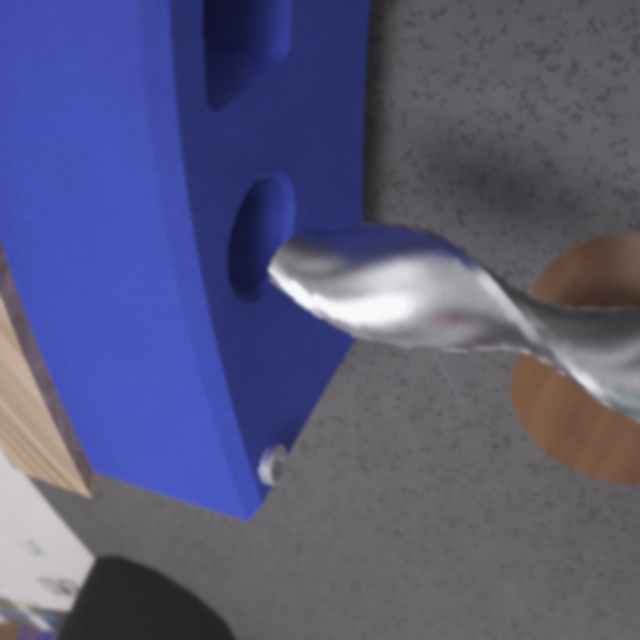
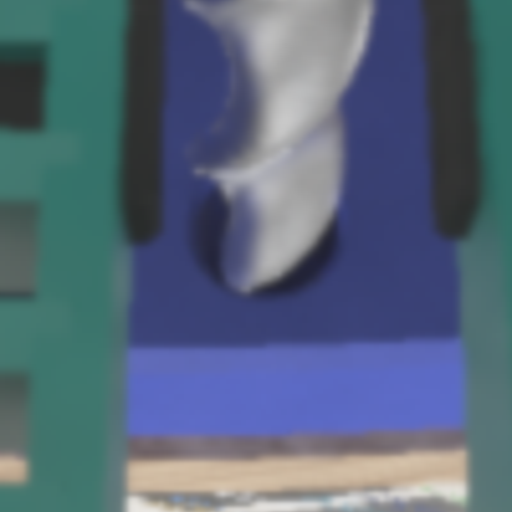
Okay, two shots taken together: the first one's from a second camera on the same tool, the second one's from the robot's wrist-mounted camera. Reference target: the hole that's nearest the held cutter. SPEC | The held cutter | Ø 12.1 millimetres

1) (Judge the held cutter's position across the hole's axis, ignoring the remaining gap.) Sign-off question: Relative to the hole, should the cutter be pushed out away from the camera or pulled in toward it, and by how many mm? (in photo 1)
Out away from the camera, 1.4 mm
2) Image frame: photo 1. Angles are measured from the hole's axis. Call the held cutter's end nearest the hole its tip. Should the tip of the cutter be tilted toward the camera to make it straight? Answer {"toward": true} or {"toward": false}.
{"toward": false}
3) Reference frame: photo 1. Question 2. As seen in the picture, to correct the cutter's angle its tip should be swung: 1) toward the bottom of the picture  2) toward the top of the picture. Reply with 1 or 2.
1
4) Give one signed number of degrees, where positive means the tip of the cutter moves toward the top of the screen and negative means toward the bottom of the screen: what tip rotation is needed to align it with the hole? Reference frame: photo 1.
-3
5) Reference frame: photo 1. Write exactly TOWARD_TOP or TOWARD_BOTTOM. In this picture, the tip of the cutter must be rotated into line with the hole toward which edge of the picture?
TOWARD_BOTTOM
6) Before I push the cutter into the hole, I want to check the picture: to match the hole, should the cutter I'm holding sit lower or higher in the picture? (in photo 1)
higher
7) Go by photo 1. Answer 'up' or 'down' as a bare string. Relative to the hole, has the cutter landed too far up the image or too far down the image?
down
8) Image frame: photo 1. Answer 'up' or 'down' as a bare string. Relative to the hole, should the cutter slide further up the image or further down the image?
up
